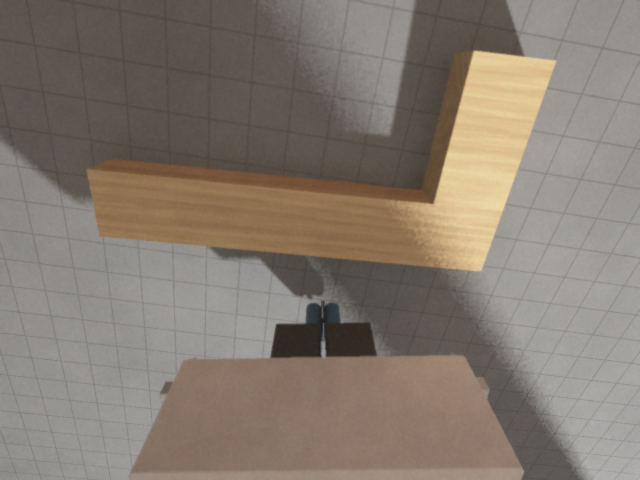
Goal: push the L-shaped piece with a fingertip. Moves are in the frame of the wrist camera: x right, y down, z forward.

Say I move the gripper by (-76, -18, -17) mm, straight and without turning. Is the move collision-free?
Yes

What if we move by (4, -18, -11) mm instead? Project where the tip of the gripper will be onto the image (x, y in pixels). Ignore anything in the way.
(332, 273)

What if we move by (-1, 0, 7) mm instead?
(320, 307)
